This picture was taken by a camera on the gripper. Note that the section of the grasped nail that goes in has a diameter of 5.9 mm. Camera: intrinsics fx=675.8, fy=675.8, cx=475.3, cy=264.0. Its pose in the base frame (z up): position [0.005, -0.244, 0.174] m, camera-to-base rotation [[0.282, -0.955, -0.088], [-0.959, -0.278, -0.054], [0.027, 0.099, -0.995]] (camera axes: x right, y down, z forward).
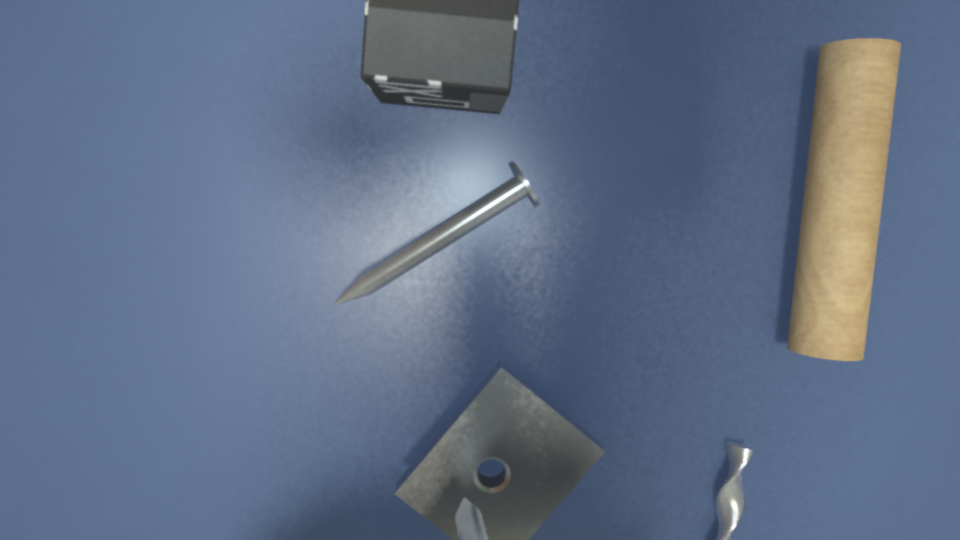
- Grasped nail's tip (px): (464, 499)
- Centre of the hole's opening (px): (491, 475)
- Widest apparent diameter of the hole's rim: 30 px
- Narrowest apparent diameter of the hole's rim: 29 px
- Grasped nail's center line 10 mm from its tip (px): (469, 520)
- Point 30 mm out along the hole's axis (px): (499, 538)
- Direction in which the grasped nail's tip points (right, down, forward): [-0.12, -0.11, 0.99]
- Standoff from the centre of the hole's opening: 3.3 mm
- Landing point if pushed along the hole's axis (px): (464, 493)
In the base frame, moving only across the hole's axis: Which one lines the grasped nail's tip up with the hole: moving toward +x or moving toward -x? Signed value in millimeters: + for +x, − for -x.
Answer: 6.2
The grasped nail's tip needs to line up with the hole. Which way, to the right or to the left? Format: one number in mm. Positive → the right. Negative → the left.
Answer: 6.9
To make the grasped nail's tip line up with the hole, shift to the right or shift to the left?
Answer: Right
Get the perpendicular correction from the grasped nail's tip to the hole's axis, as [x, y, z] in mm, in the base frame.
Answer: [6.2, -5.0, 0.0]
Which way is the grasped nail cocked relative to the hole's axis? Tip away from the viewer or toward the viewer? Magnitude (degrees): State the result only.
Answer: Toward, 1°
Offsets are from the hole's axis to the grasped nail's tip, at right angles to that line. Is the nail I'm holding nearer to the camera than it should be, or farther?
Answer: It's farther than it should be.
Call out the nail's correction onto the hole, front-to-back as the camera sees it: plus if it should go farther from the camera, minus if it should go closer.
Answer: -4.0 mm
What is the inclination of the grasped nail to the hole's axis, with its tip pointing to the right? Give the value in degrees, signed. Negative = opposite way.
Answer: -5
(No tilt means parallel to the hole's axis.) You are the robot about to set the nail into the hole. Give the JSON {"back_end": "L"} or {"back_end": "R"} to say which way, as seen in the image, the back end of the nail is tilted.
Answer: {"back_end": "R"}
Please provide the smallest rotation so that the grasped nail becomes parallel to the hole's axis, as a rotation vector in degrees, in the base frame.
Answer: [-5, -1, 0]
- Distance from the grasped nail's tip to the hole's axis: 8.0 mm
